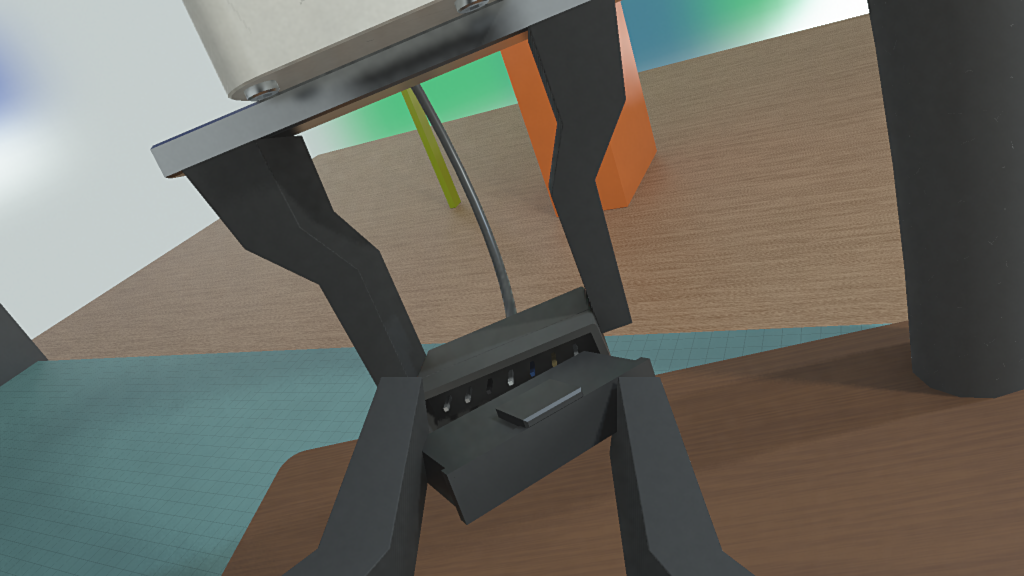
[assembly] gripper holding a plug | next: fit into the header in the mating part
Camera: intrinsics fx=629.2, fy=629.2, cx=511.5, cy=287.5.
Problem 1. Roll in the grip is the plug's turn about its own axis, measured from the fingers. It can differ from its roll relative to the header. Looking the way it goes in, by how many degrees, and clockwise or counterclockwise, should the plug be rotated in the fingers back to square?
It should be rotated 21° clockwise back to square.
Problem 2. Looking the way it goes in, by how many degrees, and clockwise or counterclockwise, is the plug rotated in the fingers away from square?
It's rotated 21° counterclockwise away from square.
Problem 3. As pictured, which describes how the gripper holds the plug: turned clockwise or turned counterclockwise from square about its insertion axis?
It's held turned counterclockwise from square.
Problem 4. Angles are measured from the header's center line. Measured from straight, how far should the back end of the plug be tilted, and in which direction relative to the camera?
17°, away from the camera
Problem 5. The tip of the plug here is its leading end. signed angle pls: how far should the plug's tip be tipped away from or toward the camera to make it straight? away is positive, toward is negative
-17°
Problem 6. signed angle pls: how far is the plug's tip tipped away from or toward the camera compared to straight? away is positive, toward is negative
+17°
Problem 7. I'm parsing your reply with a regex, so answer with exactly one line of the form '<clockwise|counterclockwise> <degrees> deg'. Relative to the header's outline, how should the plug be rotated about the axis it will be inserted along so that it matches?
counterclockwise 6 deg
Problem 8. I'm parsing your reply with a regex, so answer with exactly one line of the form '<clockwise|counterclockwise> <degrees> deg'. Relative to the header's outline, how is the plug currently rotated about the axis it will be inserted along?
clockwise 6 deg
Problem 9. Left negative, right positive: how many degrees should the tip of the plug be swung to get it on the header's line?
28°
